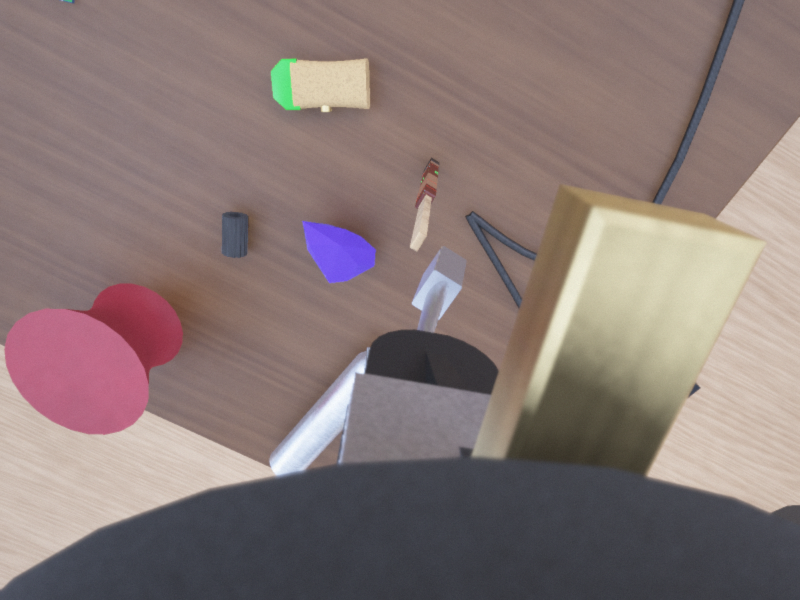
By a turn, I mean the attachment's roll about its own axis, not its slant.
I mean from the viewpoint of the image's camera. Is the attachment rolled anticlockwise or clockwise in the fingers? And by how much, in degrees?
clockwise, 19 degrees

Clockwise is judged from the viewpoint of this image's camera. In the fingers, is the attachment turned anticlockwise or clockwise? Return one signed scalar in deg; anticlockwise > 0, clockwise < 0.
-19
